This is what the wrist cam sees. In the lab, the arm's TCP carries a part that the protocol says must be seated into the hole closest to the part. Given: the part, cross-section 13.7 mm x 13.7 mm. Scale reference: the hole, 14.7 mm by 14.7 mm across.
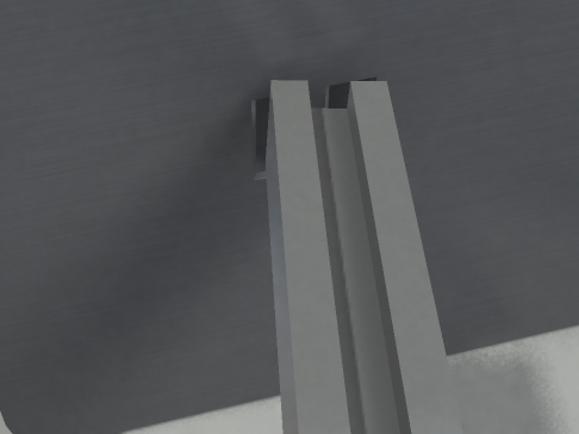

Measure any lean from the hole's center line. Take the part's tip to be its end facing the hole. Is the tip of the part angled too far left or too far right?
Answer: Too far right
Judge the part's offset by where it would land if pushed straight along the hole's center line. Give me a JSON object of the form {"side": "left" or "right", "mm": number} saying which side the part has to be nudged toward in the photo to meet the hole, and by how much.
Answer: {"side": "left", "mm": 1.6}
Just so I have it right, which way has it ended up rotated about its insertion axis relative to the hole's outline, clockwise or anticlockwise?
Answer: Clockwise
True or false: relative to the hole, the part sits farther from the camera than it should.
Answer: False
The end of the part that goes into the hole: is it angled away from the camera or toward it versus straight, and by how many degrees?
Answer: Away from the camera, 10.3°
